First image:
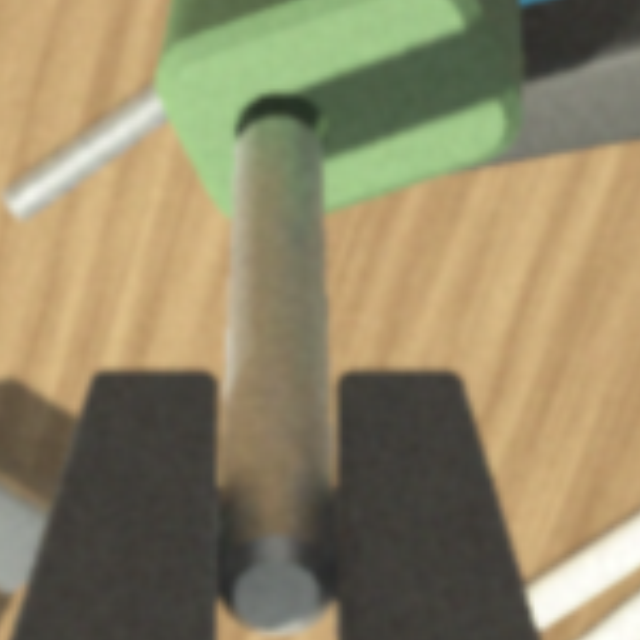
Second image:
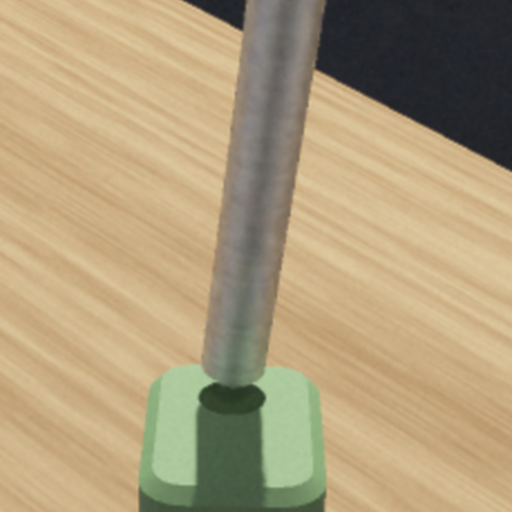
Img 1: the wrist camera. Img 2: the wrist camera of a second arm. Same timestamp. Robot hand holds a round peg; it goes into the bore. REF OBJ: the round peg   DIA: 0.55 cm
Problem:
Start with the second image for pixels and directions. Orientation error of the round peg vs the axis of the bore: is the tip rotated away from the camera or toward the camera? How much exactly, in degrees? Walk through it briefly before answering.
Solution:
If it were straight, the round peg would be seen about 60° from end-on
It's seen about 54° from end-on
Its rear end leans 60 - 54 = 6° toward the camera, so its tip points away from the camera
Answer: Away, 6°
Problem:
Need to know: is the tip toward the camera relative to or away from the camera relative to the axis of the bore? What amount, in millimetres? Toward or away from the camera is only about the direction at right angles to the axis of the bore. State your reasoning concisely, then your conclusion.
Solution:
The second image: tip at (231, 374), bore at (232, 397)
The first image: tip at (278, 152), bore at (281, 131)
Let g be the gap along the axis, d the offset away from the second image's camera, and s the offset to the right in the second image
s ≈ -0.1 mm
In the second image it looks 2.0 mm out along the axis: 0.86 g + 0.52 d = 2.0
In the first image it looks 0.0 mm across the axis (right is positive): -0.87 d - 0.49 s = 0.0
Solving: g = 2.3 mm, d = 0.1 mm
Answer: Away, 0.1 mm
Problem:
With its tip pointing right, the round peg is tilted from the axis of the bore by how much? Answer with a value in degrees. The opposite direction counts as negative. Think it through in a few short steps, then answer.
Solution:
Tip at (231, 374)
30 mm back along its center line: (280, 39)
If it were straight, that would be at (238, 20)
The difference has a component of 42.1 px right
At about 13.77 px/mm, that's 42.1 / 13.77 = 3.1 mm
Its rear end leans asin(3.1 / 30) = 6° that way, so its tip points left
Answer: -6
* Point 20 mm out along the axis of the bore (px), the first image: (260, 315)
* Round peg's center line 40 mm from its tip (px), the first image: (277, 484)
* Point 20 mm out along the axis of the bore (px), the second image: (236, 178)
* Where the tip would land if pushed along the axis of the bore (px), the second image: (231, 396)
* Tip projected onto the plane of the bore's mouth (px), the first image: (280, 133)
